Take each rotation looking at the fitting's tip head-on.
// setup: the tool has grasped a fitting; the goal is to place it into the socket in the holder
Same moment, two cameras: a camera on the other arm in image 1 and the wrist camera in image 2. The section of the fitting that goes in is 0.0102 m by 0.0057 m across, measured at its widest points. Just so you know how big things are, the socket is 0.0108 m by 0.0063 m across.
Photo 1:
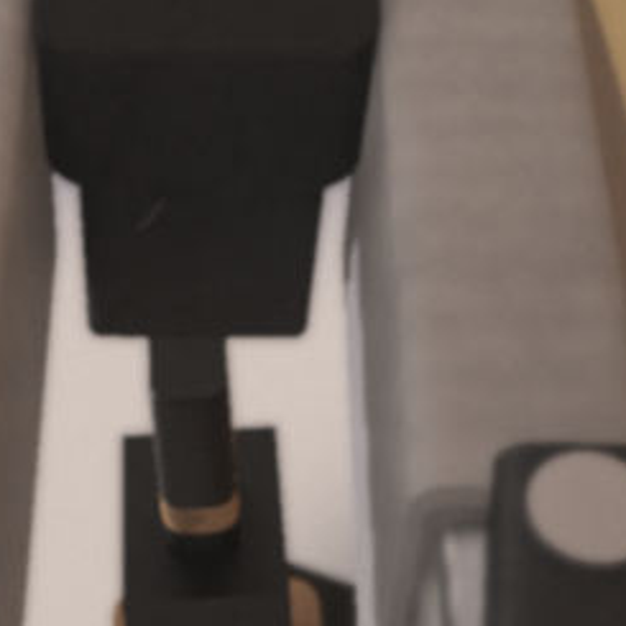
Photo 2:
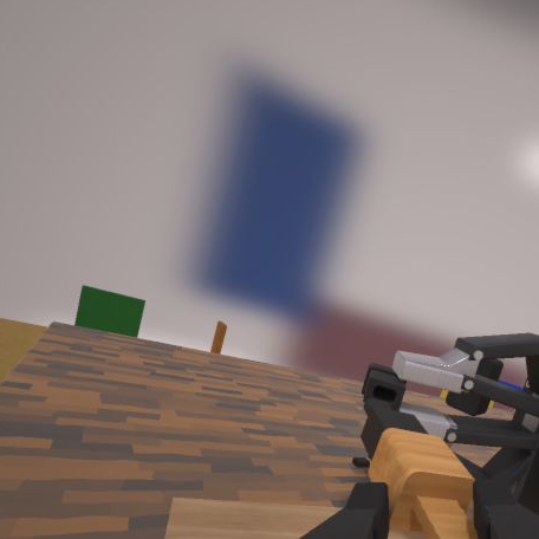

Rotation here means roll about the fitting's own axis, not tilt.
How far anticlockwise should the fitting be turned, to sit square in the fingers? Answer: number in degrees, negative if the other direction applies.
-24.0
